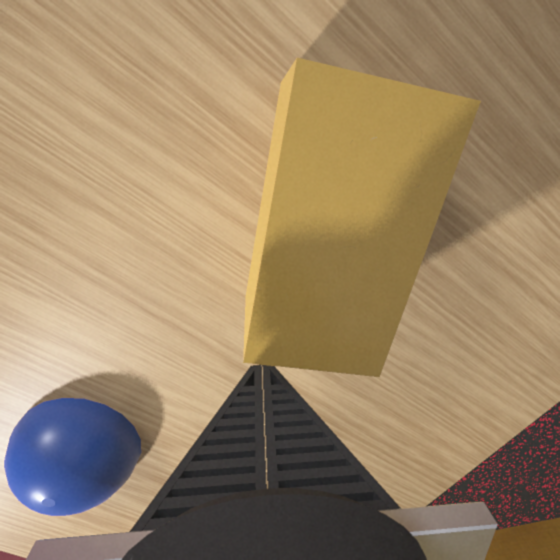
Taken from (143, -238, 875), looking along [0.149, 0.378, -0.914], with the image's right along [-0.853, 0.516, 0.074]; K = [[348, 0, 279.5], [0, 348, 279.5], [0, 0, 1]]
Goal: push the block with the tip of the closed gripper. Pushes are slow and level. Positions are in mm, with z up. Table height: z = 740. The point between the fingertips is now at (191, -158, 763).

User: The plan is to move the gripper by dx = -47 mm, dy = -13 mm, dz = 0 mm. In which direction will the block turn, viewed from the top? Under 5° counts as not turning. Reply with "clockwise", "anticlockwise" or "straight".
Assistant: anticlockwise

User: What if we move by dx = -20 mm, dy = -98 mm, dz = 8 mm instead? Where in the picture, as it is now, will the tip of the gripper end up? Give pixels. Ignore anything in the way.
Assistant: (126, 124)

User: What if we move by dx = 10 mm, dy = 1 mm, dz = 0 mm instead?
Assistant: (243, 396)
